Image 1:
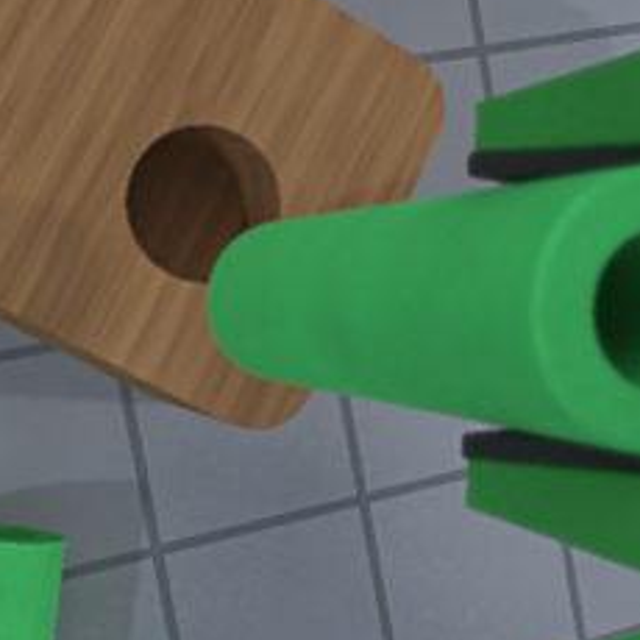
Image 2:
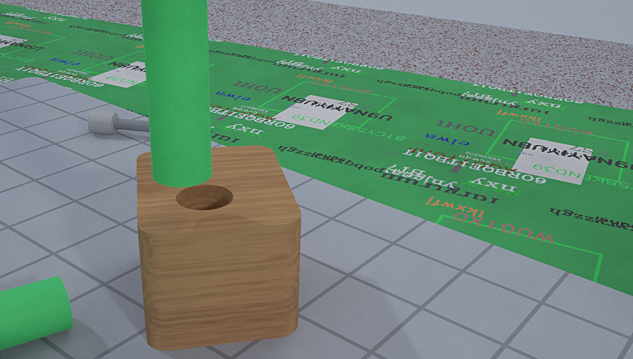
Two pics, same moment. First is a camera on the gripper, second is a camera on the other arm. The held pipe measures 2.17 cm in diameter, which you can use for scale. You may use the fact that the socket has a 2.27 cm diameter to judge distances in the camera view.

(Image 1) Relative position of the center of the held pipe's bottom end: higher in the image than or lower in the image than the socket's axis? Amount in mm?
Lower, 14 mm
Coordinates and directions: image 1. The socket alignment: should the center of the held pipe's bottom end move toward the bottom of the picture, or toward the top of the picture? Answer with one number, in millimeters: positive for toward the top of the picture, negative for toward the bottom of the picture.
14
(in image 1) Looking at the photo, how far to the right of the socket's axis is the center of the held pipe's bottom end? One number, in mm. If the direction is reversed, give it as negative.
7
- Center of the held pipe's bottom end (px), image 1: (285, 301)
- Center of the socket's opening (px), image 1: (204, 204)
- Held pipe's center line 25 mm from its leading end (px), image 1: (344, 302)
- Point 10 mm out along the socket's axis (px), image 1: (221, 200)
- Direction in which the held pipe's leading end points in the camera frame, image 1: [-0.36, -0.03, 0.93]
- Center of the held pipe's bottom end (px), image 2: (182, 174)
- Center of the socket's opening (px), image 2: (204, 197)
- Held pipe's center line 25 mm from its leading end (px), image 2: (179, 110)
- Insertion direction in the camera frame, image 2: [-0.04, 0.91, 0.42]
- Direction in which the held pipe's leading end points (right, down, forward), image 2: [-0.04, 0.91, 0.42]
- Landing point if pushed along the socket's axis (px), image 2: (184, 213)
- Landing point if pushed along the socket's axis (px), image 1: (254, 300)
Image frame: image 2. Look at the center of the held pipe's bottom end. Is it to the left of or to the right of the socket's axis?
Left
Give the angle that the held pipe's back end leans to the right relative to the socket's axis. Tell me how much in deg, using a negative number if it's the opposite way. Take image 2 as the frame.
0.0
